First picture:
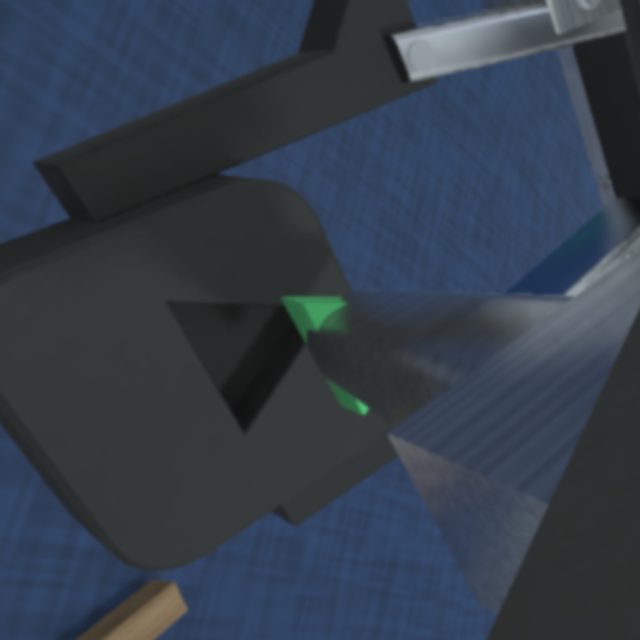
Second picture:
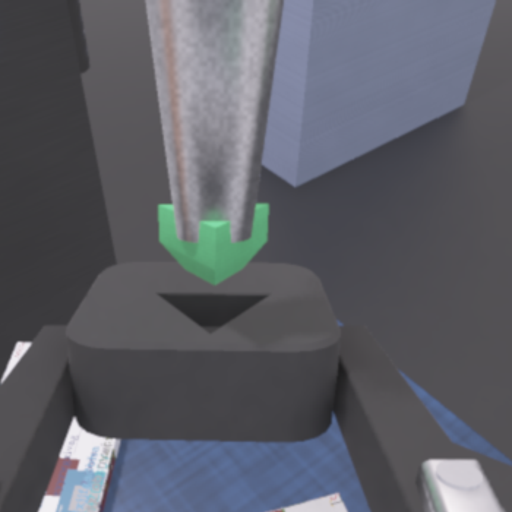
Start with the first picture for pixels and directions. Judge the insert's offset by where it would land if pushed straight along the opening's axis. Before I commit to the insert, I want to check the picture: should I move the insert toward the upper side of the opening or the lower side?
Move it toward the lower side in the picture.
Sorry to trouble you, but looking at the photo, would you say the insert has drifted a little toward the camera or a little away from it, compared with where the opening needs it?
away
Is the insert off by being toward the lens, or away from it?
Away from the lens, 4.4 mm.
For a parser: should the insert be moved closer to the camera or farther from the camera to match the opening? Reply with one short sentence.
It should be moved closer to the camera.
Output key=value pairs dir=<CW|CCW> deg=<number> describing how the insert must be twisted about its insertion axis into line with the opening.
dir=CW deg=2
